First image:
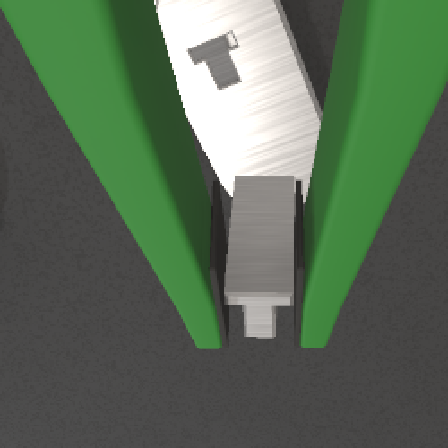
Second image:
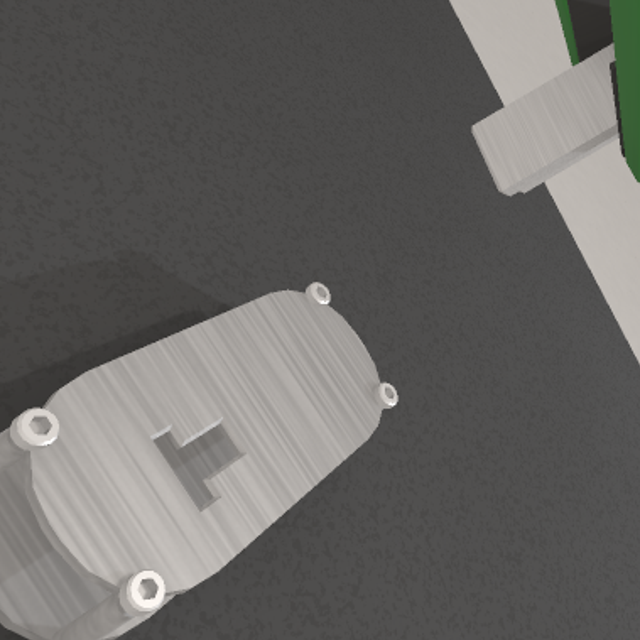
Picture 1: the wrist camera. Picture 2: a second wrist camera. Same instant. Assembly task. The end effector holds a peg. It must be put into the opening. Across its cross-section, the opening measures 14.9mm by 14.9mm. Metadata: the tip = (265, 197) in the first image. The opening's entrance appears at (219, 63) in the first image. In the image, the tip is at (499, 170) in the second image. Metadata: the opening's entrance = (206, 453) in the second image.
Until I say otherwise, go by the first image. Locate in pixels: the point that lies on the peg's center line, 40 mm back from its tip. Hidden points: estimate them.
(259, 316)
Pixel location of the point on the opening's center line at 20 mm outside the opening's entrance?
(216, 88)
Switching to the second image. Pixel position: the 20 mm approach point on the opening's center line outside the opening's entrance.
(285, 398)
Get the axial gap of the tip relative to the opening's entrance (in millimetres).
75 mm
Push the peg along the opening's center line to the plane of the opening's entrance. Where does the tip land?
(208, 378)
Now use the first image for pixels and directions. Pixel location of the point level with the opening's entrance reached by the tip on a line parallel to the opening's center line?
(267, 78)
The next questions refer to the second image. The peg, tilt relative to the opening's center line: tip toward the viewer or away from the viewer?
toward
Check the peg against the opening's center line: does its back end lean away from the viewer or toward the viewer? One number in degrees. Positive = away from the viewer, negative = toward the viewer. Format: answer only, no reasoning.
7
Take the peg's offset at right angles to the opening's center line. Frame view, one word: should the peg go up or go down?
down
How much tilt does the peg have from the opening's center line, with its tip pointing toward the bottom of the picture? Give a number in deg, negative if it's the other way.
-5
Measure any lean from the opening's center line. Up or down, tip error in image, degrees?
Up 5°
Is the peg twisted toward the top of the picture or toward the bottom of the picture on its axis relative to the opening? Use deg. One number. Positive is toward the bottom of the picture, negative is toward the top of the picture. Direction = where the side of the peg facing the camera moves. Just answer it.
-21
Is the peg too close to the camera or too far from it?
Too far
